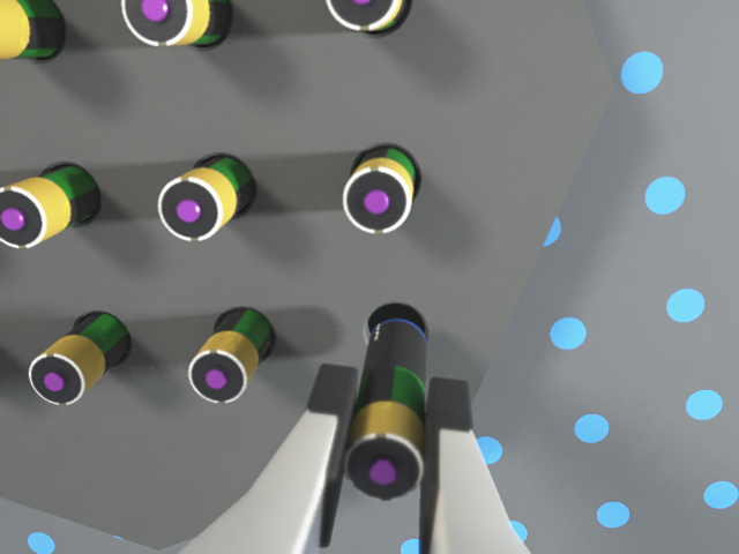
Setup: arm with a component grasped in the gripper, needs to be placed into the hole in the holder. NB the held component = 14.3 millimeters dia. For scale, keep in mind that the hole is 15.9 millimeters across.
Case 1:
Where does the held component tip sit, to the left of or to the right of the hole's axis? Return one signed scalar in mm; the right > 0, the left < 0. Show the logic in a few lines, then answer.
Tip at [397, 344], hole at [395, 332]
Gap along the axis ≈ 11.8 mm
Pushed straight in, it lands at [400, 325]
Its miss has a component of 3.8 px to the right
Scale that way ≈ 3.8 px/mm
Offset = 3.8 / 3.8 = 1.0 mm
So: 1.0
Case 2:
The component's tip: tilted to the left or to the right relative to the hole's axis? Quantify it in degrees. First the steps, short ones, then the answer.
Tip at [397, 344]
50 mm back along its center line: [383, 469]
If it were straight, that would be at [379, 466]
The difference has a component of 3.7 px to the right
At about 5.67 px/mm, that's 3.7 / 5.67 = 0.7 mm
Its back end leans asin(0.7 / 50) = 1° that way, so its tip points to the left
So: left, 1°
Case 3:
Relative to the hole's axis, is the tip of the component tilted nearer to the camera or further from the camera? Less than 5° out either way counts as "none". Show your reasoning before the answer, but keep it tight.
If it were straight, the component would be seen about 26° from end-on
It's seen about 26° from end-on
Its back end leans 26 - 26 = 0°
So: none
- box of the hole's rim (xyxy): [365, 304, 425, 358]
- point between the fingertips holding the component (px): [390, 403]
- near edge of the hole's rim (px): [399, 304]
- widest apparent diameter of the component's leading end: 58 px
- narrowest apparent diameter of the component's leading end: 52 px
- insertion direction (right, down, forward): [0.10, -0.34, 0.94]
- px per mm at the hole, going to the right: 3.8
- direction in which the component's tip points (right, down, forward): [0.09, -0.35, 0.93]
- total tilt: 1°
